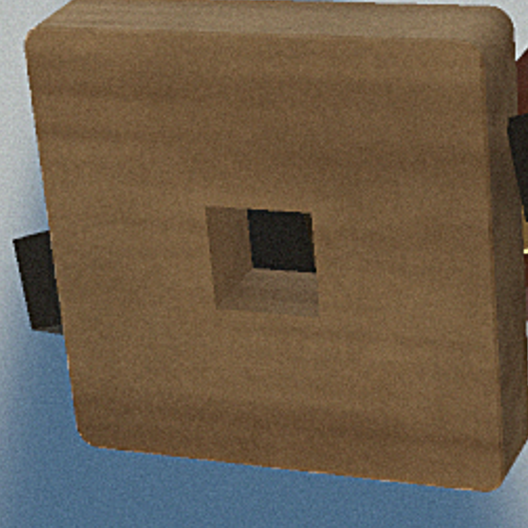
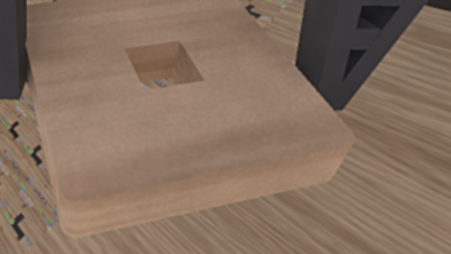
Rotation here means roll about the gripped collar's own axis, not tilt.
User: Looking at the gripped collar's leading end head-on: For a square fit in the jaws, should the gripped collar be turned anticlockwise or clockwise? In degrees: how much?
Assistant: 16 degrees anticlockwise

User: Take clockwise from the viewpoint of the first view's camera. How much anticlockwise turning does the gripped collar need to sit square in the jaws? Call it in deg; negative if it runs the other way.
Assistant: 16

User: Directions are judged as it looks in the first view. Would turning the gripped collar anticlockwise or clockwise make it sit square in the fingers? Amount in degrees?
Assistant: 16 degrees anticlockwise

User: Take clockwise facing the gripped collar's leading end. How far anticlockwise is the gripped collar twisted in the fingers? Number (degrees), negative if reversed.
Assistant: -16
